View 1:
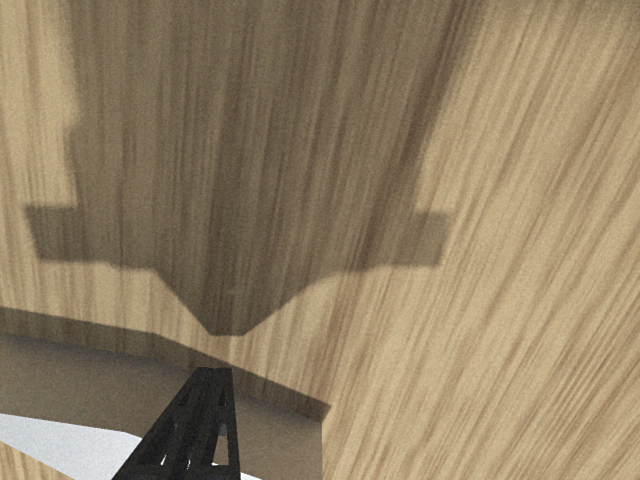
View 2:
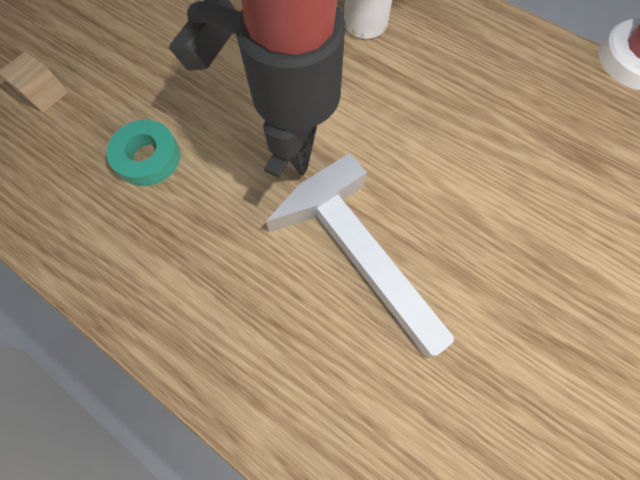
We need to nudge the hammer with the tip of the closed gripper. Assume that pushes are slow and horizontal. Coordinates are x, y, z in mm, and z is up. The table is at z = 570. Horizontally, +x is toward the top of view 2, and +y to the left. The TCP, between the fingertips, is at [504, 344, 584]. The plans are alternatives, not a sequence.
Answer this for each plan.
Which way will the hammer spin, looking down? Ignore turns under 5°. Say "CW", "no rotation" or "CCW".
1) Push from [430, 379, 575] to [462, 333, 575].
CW
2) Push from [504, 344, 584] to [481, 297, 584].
CW
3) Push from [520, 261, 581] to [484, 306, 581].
no rotation
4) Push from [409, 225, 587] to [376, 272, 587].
CW
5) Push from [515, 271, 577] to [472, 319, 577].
no rotation
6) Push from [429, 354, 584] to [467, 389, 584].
CW
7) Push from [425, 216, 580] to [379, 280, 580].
CW
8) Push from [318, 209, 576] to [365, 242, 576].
no rotation
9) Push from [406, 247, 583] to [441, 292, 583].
CW
